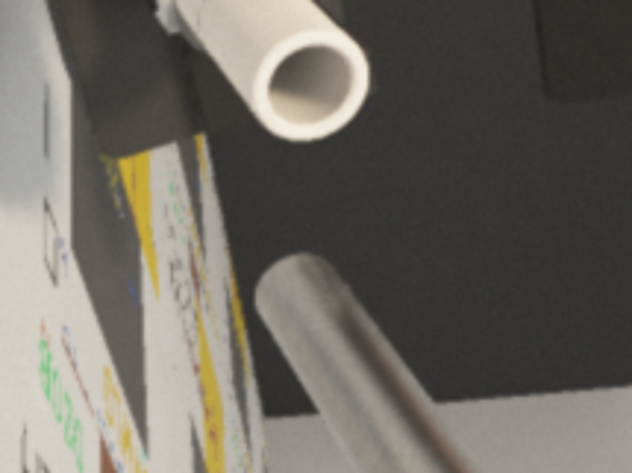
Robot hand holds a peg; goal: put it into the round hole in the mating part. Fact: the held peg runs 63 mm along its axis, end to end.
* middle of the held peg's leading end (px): (296, 290)
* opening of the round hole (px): (310, 87)
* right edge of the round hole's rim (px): (352, 87)
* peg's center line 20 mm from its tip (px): (355, 379)
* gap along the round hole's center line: 15.1 mm
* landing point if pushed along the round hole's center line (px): (264, 238)
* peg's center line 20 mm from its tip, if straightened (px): (347, 373)

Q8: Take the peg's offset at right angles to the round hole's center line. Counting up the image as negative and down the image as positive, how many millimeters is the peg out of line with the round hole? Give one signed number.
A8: +21.6 mm

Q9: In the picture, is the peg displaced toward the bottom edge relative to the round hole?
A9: Yes

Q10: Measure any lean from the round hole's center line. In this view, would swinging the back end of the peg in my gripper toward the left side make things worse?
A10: No

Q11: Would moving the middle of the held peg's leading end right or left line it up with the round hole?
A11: right
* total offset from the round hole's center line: 21.8 mm
